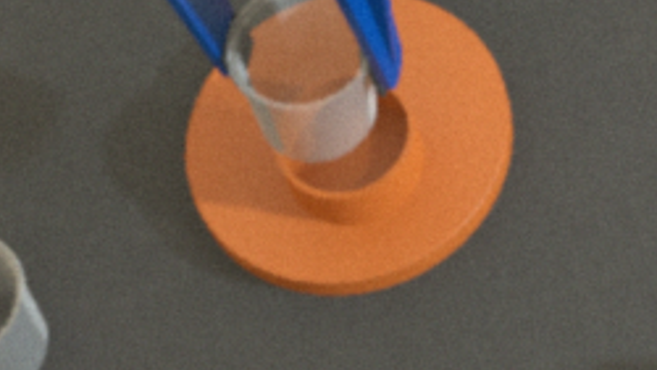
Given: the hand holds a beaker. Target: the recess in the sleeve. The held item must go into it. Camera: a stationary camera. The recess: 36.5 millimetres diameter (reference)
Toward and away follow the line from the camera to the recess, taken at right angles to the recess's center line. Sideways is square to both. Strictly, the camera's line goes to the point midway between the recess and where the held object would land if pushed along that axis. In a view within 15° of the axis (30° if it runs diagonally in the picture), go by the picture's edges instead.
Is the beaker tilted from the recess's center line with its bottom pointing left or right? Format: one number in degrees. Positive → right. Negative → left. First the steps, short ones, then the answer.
Bottom at x=317, y=110
30 mm back along its center line: x=303, y=53
If it were straight, that would be at x=295, y=56
The difference has a component of 8.2 px right
At about 3.87 px/mm, that's 8.2 / 3.87 = 2.1 mm
Its back end leans asin(2.1 / 30) = 4° that way, so its bottom points left
So: -4

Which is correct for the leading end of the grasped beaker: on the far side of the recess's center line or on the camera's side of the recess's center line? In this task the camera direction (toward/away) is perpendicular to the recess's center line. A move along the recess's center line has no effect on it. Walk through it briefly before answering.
Bottom at x=317, y=110, recess at x=344, y=133
Gap along the axis ≈ 21.8 mm
Pushed straight in, it lands at x=332, y=147
Its miss has a component of 7.4 px towards the camera
Scale that way ≈ 3.09 px/mm
Offset = 7.4 / 3.09 = 2.4 mm
So: camera's side

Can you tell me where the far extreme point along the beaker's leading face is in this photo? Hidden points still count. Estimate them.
x=299, y=64

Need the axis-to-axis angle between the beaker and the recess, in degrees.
4°
